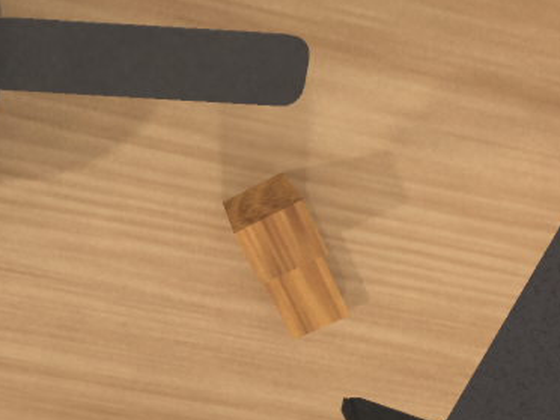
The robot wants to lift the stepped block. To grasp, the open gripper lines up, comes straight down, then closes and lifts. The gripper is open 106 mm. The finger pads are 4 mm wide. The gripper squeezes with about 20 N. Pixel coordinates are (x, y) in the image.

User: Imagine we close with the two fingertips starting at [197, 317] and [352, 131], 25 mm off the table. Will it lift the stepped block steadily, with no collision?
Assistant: Yes.
